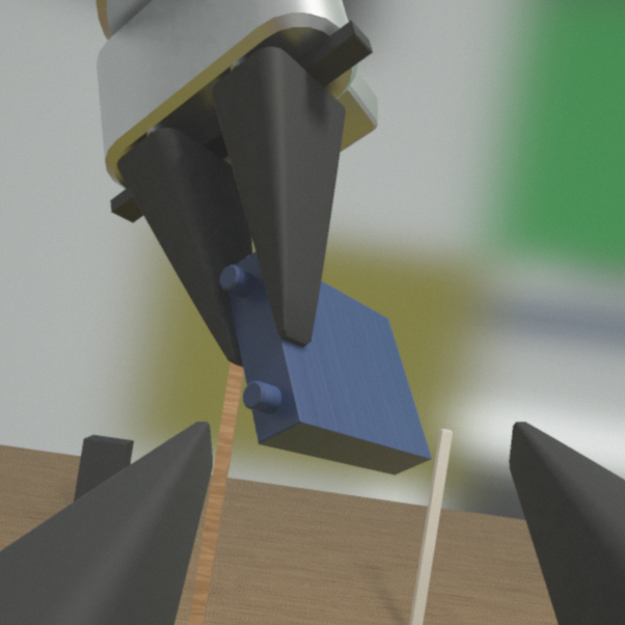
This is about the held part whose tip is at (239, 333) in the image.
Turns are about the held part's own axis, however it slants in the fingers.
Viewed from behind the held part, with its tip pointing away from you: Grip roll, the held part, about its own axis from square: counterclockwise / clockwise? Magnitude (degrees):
Clockwise, 2°
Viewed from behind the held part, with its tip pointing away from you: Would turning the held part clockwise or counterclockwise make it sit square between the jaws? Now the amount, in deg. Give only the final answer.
Counterclockwise, 2°
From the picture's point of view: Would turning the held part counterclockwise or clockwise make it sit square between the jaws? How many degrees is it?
Clockwise, 2°
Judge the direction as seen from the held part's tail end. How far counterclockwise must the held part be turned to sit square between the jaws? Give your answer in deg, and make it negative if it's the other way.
2
